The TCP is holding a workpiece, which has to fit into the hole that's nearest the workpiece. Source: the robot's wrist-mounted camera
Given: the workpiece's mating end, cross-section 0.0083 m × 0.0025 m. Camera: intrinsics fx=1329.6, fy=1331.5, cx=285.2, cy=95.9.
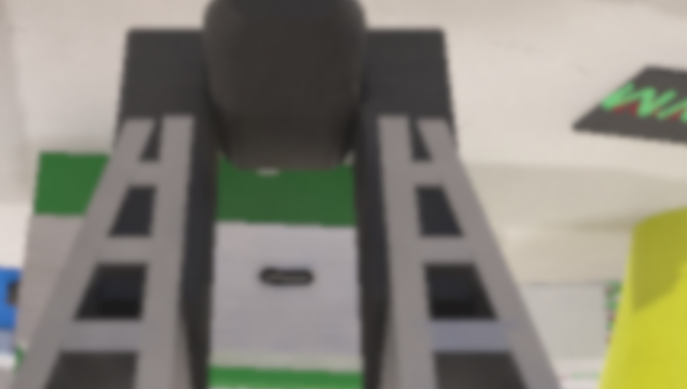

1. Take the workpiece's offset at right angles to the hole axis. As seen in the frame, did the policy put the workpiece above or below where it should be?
Below
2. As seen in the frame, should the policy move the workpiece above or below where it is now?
Above
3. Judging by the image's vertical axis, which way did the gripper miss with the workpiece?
Down
